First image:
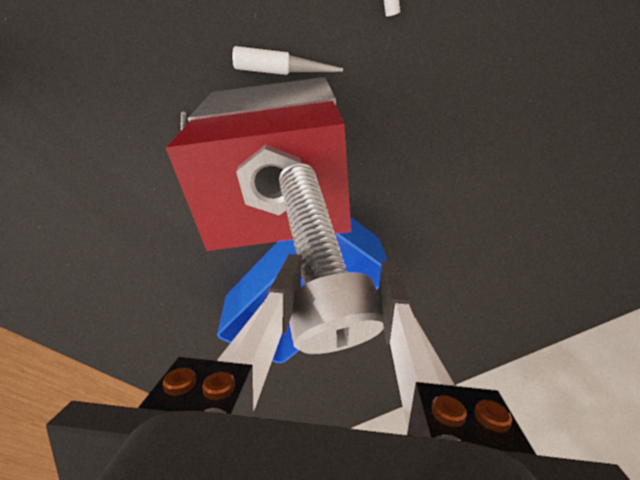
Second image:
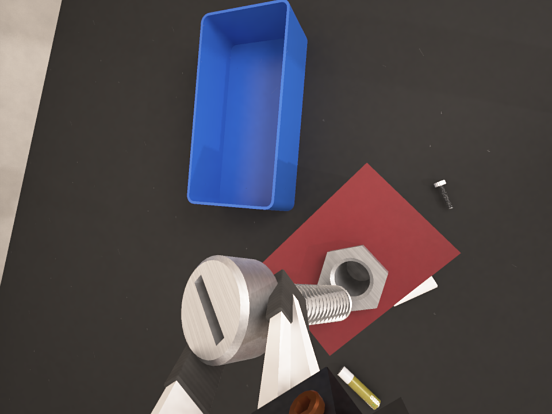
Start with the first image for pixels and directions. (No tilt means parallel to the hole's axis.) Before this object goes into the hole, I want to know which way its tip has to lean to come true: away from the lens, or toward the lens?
Away from the lens

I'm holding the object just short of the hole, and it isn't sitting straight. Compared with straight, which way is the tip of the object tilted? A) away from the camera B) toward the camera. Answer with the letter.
B

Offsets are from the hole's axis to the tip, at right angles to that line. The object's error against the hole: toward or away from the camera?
Toward

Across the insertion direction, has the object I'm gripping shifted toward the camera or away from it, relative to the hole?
It has shifted toward the camera.

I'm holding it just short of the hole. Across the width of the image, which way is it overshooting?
To the right.

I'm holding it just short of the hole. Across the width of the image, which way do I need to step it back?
To the left.

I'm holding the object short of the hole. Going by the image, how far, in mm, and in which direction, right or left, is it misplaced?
13.2 mm, right

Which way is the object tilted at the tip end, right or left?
Left

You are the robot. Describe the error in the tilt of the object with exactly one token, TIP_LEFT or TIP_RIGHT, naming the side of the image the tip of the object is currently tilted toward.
TIP_LEFT

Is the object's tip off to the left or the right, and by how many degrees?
The left, 12°
